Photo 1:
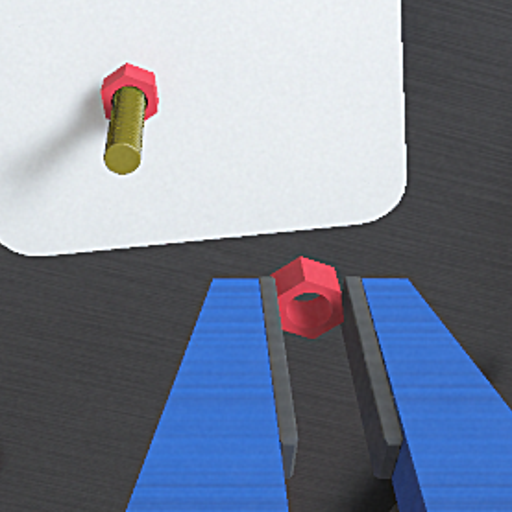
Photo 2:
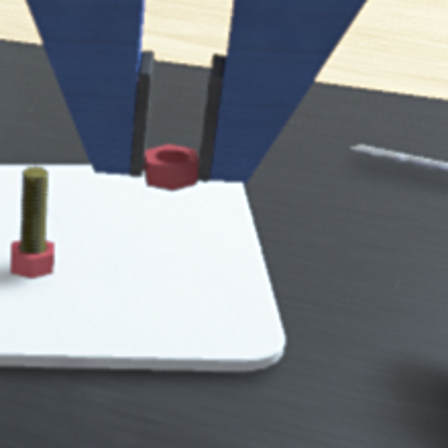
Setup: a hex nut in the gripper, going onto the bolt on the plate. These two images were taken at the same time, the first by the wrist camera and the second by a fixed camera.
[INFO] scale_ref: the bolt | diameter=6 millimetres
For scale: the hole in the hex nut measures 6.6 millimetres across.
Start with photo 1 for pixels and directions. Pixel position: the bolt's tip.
(121, 159)
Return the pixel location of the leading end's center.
(303, 284)
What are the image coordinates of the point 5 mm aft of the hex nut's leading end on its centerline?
(309, 309)
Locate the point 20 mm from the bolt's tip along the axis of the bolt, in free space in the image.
(110, 250)
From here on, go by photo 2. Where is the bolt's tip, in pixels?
(35, 171)
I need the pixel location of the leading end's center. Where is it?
(169, 180)
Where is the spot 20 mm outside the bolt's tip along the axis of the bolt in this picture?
(38, 79)
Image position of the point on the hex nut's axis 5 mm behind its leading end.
(171, 156)
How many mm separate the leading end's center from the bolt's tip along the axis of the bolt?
7 mm
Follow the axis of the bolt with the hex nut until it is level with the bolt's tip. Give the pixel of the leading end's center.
(166, 215)
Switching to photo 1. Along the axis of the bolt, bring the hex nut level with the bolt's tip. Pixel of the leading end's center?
(296, 249)
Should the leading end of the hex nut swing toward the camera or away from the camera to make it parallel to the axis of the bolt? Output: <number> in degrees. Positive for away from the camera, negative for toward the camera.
0
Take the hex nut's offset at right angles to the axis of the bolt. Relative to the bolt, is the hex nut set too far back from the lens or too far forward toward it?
Too far back from the lens, 19 mm.
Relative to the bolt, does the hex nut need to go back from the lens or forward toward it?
Forward toward the lens, 19 mm.
